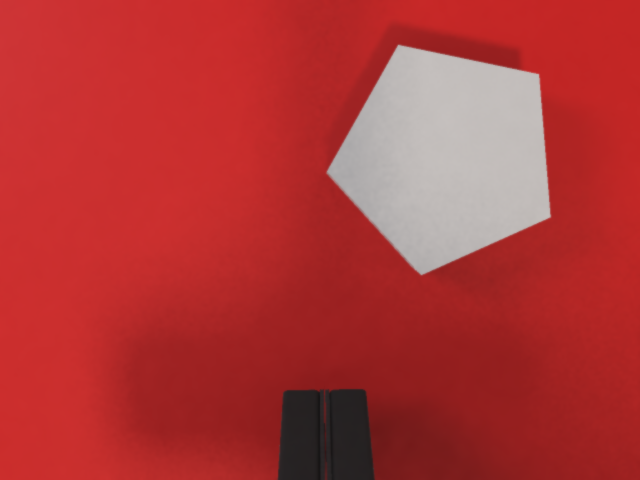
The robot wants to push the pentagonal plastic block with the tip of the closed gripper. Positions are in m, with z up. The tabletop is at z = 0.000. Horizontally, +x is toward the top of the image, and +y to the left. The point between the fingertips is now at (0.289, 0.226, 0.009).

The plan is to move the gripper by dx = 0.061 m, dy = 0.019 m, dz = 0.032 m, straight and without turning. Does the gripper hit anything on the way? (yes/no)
no

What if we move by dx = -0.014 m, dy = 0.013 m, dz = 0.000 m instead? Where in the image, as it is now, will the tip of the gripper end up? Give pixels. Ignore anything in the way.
(269, 478)

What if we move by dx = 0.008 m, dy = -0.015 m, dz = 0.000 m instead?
(389, 391)

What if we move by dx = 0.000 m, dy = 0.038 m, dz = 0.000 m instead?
(165, 423)
